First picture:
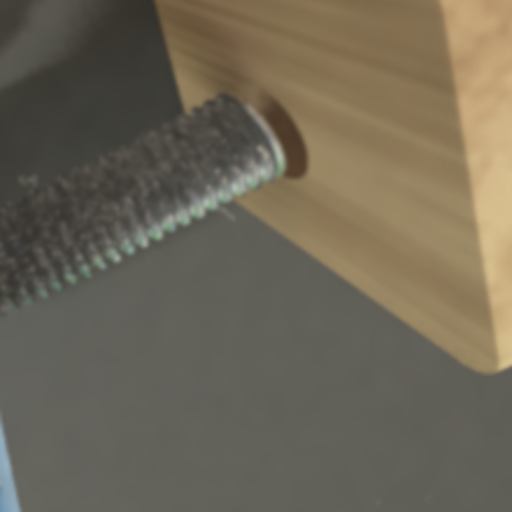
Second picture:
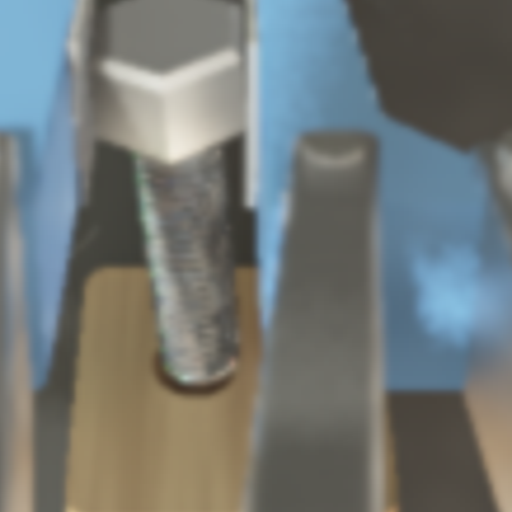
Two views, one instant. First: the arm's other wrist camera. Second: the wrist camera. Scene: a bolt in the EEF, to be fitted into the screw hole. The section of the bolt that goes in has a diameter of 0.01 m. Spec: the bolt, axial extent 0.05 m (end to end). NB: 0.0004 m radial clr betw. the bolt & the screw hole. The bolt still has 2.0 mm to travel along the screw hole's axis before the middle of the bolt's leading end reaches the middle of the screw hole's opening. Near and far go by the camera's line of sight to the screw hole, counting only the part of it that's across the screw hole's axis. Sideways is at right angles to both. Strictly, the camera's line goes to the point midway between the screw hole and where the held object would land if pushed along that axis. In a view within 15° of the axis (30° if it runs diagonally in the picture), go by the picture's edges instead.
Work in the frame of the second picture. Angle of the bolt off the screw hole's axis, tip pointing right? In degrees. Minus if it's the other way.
4
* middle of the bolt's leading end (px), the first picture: (251, 133)
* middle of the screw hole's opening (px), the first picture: (268, 130)
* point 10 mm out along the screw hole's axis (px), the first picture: (183, 168)
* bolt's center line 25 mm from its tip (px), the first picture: (39, 242)
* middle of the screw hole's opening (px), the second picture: (195, 363)
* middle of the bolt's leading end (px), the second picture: (200, 353)
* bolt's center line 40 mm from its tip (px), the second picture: (172, 101)
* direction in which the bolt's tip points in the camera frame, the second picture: [0.07, 0.78, 0.62]
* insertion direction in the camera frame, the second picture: [0.00, 0.79, 0.61]
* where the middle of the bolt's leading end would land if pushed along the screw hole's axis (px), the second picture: (200, 363)
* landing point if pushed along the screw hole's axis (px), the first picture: (268, 126)

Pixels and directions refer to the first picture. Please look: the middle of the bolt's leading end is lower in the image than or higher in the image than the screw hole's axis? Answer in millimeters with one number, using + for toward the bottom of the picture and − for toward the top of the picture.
0
